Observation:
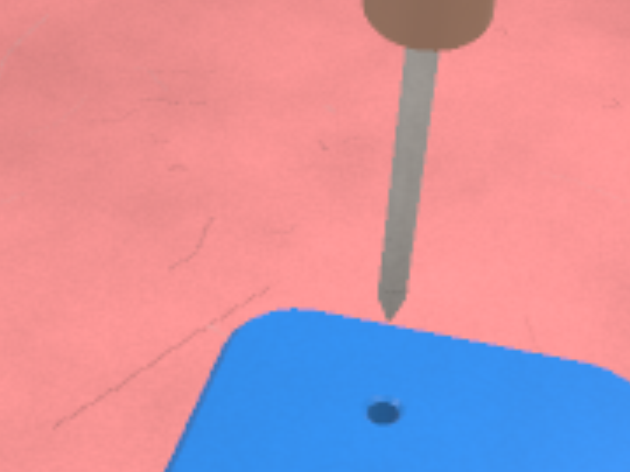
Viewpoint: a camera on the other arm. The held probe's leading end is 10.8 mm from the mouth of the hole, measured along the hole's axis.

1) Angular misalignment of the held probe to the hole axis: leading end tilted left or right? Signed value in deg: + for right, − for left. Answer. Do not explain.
-2
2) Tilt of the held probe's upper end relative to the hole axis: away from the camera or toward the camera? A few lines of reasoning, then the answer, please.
If it were straight, the held probe would be seen about 49° from end-on
It's seen about 35° from end-on
Its upper end leans 49 - 35 = 14° toward the camera, so its leading end points away from the camera
=> Toward
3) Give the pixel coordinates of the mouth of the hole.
(383, 409)
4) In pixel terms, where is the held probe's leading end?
(388, 320)
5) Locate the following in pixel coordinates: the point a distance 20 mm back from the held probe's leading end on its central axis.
(407, 171)
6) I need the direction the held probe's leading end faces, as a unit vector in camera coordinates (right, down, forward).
[-0.01, 0.64, 0.77]
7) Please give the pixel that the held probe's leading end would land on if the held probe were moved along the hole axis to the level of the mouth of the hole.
(383, 409)
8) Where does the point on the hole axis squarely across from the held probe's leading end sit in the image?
(388, 320)
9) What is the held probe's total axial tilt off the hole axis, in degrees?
14°
